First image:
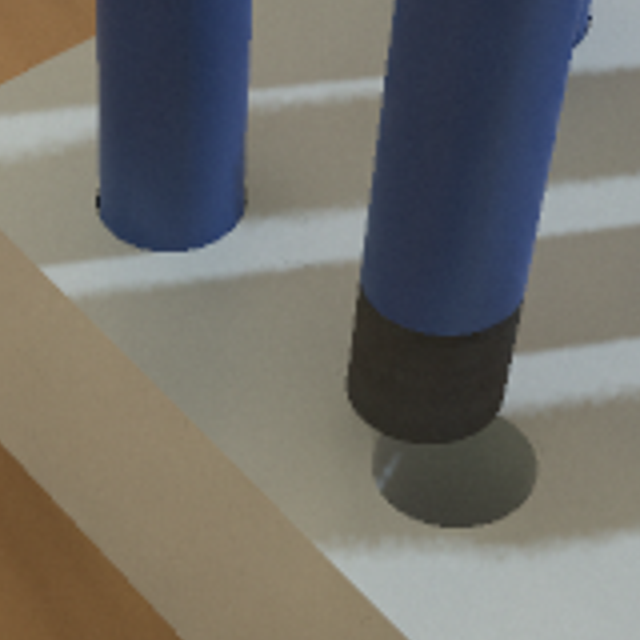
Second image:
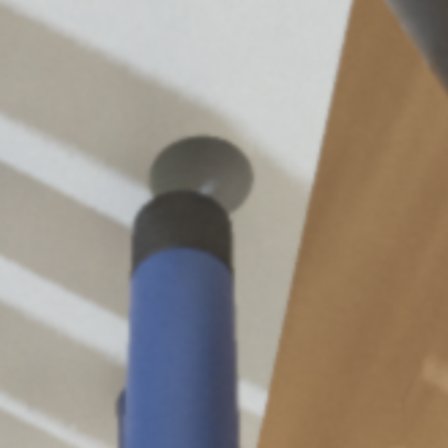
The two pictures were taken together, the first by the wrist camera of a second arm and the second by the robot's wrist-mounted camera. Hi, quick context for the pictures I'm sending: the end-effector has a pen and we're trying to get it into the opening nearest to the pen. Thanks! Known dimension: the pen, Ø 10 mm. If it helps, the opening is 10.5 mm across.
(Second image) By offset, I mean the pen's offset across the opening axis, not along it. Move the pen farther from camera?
No
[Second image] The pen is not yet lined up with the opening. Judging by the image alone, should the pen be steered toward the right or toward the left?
Toward the right
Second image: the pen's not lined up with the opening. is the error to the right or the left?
to the left
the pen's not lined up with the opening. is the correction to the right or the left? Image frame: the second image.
to the right
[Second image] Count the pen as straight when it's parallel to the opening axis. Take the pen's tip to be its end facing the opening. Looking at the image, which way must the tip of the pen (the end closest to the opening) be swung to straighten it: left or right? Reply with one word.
left
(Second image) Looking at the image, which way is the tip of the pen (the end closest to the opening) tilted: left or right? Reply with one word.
right
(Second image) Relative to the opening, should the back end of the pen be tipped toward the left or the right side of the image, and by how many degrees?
Toward the right side, 2 degrees
